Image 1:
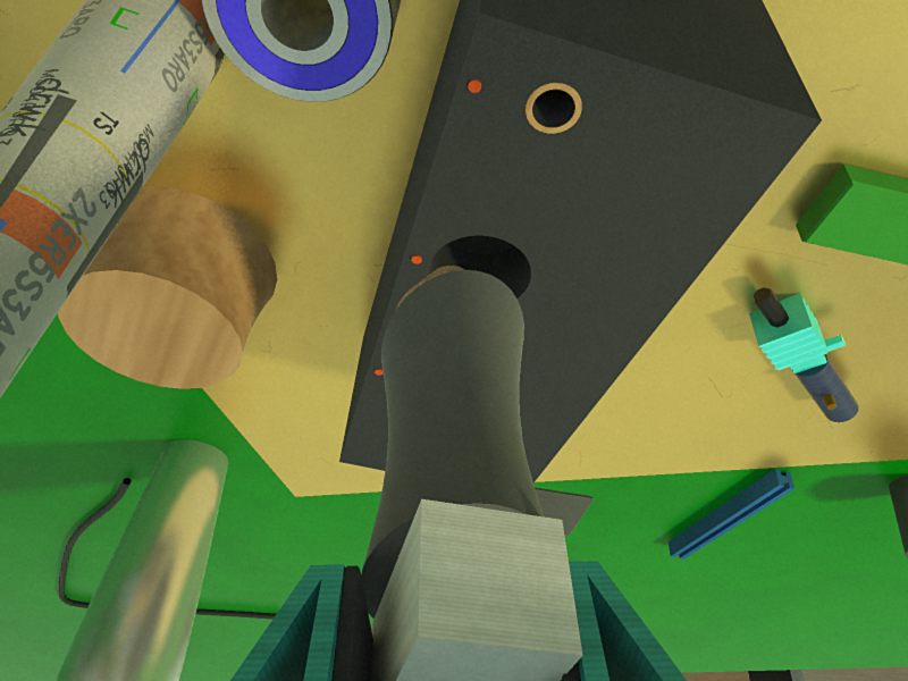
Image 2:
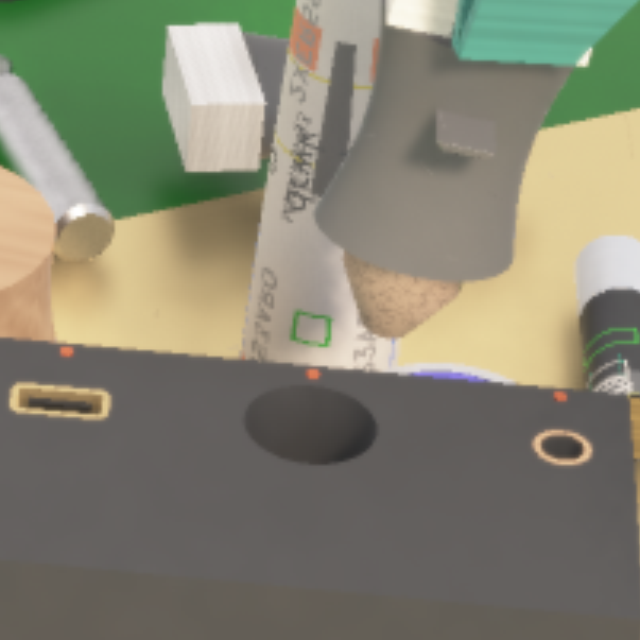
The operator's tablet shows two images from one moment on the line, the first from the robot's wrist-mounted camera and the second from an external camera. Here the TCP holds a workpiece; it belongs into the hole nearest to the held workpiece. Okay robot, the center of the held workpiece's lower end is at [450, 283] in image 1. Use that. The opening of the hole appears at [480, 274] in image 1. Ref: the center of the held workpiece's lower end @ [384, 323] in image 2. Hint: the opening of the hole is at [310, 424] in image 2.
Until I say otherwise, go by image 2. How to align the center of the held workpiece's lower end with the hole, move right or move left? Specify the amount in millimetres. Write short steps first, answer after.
Leading end at [384, 323], hole at [310, 424]
Gap along the axis ≈ 14.3 mm
Pushed straight in, it lands at [375, 400]
Its miss has a component of 61.2 px right
Scale that way ≈ 6.61 px/mm
Offset = 61.2 / 6.61 = 9.3 mm
Answer: Left, 9.3 mm

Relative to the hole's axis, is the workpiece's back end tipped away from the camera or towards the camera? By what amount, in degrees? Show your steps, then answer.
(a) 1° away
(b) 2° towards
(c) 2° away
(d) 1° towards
If it were straight, the workpiece would be seen about 56° from end-on
It's seen about 55° from end-on
Its back end leans 56 - 55 = 1° towards the camera, so its leading end points away from the camera
Answer: d

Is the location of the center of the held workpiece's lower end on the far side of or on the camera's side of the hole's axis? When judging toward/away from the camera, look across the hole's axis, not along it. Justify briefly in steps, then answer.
Image 2: leading end at [384, 323], hole at [310, 424]
Image 1: leading end at [450, 283], hole at [480, 274]
Let g be the gap along the axis, d the offset away from image 2's camera, and s the offset to the right in image 2
s ≈ 9.3 mm
In image 2 it looks 16.4 mm out along the axis: 0.81 g + 0.58 d - 0.01 s = 16.4
In image 1 it looks -5.0 mm across the axis (right is positive): -0.95 d + 0.31 s = -5.0
Solving: g = 14.4 mm, d = 8.3 mm
Answer: Far side

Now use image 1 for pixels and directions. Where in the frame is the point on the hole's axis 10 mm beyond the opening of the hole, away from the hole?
[477, 311]

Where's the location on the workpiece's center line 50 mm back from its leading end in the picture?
[454, 537]

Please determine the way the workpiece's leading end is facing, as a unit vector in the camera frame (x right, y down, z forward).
[-0.01, -0.67, 0.74]

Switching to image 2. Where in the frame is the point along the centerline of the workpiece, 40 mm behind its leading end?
[455, 107]

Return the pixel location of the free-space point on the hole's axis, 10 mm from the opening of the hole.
[316, 370]

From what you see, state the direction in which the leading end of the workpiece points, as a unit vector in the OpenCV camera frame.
[-0.20, 0.78, 0.60]

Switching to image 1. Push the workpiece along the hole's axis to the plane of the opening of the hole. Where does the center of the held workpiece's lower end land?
[455, 228]

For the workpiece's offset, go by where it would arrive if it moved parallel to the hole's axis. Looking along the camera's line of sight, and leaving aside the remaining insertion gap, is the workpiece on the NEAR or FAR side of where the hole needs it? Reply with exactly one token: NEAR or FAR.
NEAR

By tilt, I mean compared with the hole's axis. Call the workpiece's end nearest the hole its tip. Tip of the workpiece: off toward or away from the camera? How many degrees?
Away, 8°

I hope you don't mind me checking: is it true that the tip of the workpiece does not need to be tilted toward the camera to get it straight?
No
